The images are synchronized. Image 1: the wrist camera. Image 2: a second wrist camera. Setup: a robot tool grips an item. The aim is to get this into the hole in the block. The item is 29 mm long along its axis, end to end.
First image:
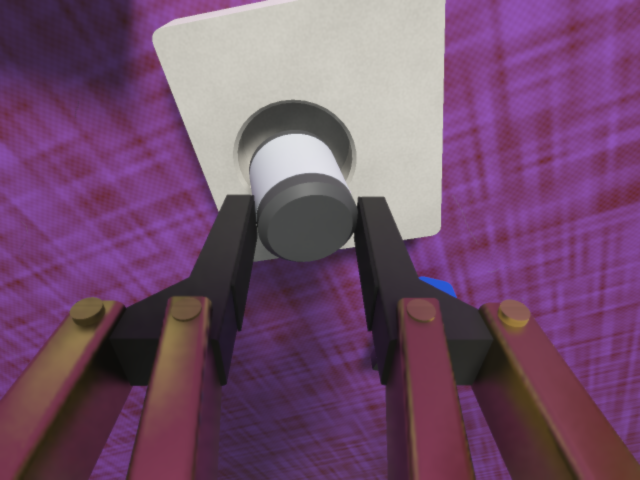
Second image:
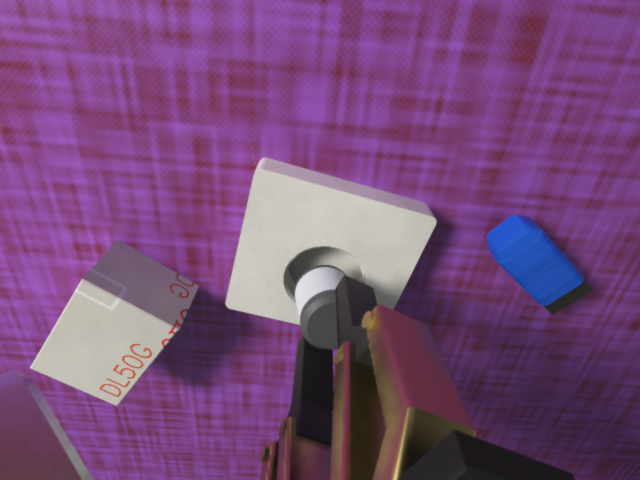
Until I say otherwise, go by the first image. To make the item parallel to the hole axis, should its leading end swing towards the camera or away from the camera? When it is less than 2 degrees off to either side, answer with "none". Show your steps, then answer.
Leading end at [291, 166]
20 mm back along its center line: [303, 207]
If it were straight, that would be at [288, 202]
The difference has a component of 4.3 px away from the camera
At about 3.37 px/mm, that's 4.3 / 3.37 = 1.3 mm
Its back end leans asin(1.3 / 20) = 4° that way, so its leading end points towards the camera
Answer: away
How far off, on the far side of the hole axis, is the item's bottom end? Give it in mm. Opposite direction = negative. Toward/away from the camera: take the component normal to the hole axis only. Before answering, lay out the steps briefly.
The first image: leading end at [291, 166], hole at [295, 161]
The second image: leading end at [321, 287], hole at [324, 281]
Let g be the gap along the axis, d the offset away from the first image's camera, and s the offset to the right in the first image
s ≈ -1.1 mm
In the first image it looks 1.3 mm out along the axis: 0.44 g + 0.9 d + 0.01 s = 1.3
In the second image it looks -1.0 mm across the axis (right is positive): 0.84 d + 0.54 s = -1.0
Solving: g = 4.0 mm, d = -0.5 mm
Answer: -0.5
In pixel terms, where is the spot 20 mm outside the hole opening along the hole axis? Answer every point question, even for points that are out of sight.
[293, 196]
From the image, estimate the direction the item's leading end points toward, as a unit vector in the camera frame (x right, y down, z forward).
[-0.21, -0.66, 0.72]
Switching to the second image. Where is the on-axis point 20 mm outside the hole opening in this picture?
[324, 310]
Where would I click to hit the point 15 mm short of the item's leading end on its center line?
[327, 305]
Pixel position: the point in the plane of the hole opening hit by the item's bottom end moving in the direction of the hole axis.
[322, 282]
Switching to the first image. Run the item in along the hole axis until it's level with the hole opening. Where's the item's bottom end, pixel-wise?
[291, 159]
